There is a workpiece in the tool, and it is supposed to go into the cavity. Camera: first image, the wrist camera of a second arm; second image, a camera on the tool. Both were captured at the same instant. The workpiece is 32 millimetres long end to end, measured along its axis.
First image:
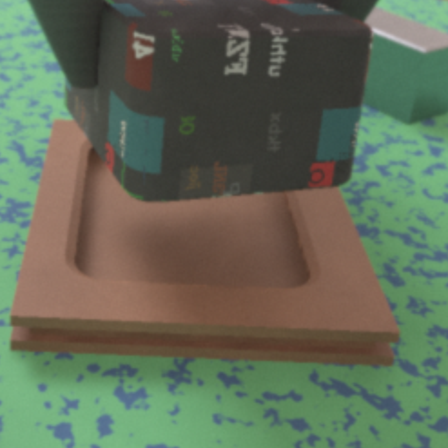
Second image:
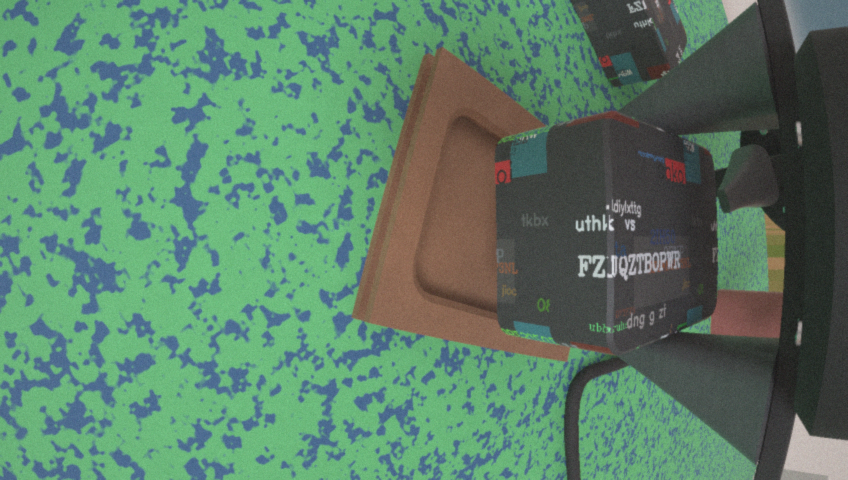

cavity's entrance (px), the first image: x=188, y=201
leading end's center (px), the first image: x=195, y=140
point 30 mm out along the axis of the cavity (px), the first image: x=200, y=83
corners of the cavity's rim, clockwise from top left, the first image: x=89, y=136, x=273, y=147, x=316, y=285, x=72, y=273
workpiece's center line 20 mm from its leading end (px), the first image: x=203, y=52
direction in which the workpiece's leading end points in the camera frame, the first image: [-0.07, 0.94, 0.33]
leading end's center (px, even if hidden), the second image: x=573, y=235
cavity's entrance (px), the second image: x=512, y=229
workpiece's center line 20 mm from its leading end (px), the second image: x=635, y=233
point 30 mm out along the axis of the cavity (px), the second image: x=602, y=229
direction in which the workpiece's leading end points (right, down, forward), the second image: [-0.57, 0.02, 0.82]
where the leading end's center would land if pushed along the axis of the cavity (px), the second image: x=521, y=235
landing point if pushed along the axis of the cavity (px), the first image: x=188, y=211

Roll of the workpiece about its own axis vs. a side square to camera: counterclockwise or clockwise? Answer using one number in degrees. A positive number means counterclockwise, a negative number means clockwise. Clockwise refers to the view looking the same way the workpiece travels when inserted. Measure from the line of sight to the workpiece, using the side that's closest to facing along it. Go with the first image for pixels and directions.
23

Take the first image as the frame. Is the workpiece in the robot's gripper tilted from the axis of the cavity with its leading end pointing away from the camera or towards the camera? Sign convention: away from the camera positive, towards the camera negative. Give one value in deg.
-6

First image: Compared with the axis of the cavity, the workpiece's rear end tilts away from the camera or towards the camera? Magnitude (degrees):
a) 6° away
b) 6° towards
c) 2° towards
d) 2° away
a

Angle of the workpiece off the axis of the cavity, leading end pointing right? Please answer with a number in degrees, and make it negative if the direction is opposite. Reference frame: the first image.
1

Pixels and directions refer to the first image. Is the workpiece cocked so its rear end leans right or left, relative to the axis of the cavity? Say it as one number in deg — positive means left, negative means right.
1

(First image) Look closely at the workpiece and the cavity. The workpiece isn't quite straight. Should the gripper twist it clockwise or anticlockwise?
clockwise

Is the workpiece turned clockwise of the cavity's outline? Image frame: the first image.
No.

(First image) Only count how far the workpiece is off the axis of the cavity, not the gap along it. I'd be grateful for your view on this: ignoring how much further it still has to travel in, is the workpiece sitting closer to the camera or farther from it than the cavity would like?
closer

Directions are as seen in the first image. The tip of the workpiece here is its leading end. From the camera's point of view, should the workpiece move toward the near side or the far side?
Toward the far side.

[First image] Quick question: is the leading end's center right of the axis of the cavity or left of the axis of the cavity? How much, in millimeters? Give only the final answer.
0 mm

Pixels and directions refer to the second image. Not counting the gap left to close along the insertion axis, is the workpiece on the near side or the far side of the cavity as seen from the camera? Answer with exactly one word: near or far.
far

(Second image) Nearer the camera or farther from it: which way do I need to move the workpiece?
Nearer the camera.
